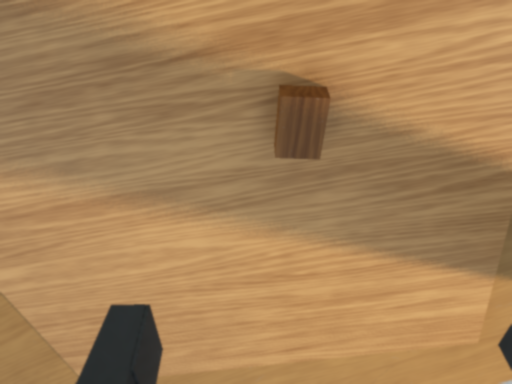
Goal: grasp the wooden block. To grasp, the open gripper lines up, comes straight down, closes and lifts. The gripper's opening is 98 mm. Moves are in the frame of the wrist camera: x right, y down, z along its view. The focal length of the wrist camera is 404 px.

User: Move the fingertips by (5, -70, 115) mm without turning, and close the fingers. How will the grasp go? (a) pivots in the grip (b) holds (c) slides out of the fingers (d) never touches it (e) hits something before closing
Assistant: b
